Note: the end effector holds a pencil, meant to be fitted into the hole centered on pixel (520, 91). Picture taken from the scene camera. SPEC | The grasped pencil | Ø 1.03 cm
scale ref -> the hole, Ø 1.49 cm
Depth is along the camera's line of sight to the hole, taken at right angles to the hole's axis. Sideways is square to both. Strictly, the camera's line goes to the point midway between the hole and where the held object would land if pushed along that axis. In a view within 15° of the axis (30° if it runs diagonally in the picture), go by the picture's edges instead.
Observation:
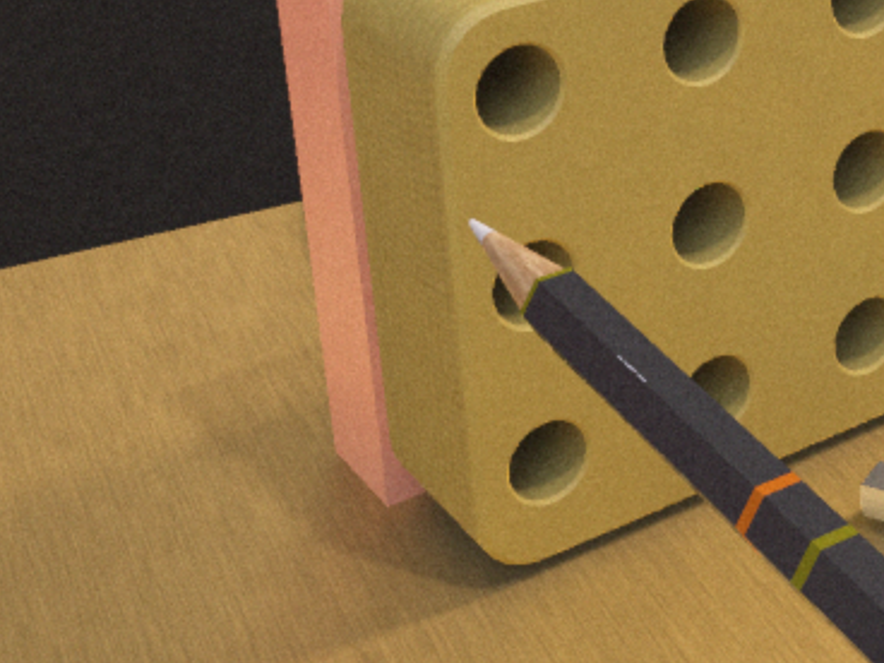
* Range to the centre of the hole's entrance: 30.8 cm
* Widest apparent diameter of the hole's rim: 96 px
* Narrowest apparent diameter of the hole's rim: 79 px
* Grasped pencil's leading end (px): x=471, y=222
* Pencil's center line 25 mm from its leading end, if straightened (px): x=561, y=292

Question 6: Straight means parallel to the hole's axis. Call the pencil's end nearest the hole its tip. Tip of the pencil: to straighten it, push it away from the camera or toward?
Away
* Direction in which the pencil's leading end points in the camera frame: [-0.57, -0.39, 0.72]
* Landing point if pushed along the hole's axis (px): x=396, y=163

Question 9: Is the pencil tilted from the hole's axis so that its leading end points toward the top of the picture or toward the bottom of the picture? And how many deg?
4° up

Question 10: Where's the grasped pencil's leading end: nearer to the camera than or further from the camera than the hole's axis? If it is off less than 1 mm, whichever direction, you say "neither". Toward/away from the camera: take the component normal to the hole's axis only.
Nearer

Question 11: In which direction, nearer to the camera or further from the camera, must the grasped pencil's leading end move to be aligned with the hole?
Further
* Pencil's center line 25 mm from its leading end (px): x=558, y=305

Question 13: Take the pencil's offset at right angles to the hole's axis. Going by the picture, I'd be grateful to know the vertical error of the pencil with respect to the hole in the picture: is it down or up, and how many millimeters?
Down, 19.7 mm

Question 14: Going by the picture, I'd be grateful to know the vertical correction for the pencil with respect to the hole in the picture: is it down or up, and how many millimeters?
Up, 19.7 mm
